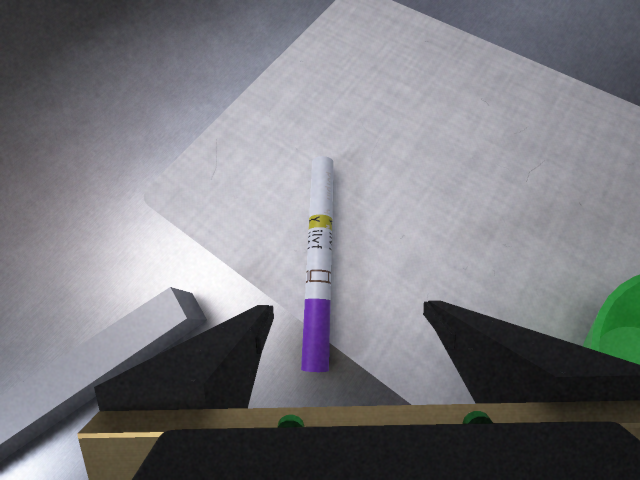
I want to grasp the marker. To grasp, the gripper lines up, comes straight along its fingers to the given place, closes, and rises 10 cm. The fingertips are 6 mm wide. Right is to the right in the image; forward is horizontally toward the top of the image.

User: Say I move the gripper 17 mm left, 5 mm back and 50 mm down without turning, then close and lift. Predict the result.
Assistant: It's held firmly, and lifts cleanly.

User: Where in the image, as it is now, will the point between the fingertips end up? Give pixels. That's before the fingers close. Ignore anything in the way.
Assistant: [314, 324]

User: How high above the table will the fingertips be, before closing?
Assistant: 8 mm
